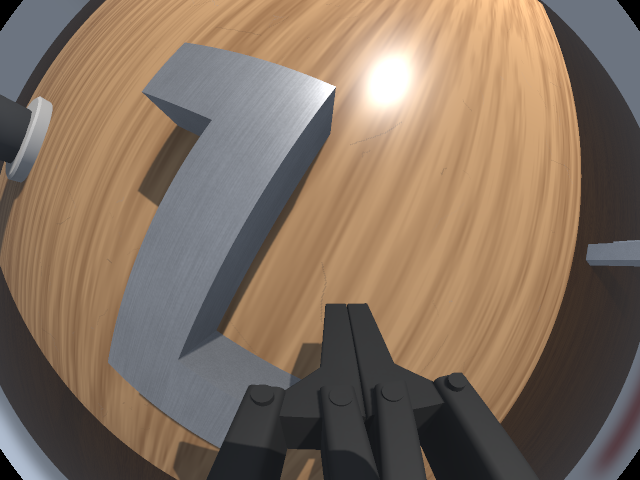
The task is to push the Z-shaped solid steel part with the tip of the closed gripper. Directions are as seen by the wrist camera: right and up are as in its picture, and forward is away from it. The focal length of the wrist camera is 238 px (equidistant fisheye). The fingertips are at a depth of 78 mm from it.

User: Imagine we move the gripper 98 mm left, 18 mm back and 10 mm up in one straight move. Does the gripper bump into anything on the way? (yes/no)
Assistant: yes
